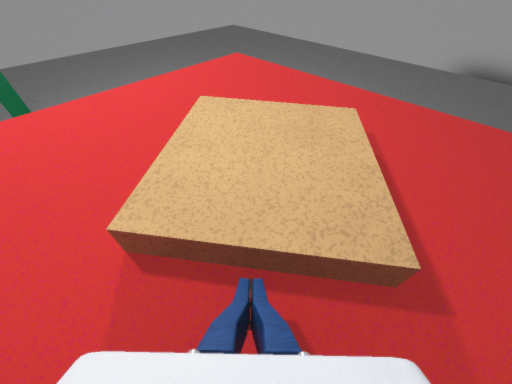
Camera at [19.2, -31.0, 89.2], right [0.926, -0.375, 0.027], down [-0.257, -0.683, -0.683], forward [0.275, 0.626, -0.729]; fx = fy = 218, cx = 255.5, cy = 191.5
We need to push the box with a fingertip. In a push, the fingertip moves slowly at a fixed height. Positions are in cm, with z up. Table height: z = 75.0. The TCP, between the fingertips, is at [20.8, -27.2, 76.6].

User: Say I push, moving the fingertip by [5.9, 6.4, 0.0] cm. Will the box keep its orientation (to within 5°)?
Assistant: No

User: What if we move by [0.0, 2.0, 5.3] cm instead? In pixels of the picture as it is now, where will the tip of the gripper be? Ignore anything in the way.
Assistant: [235, 206]
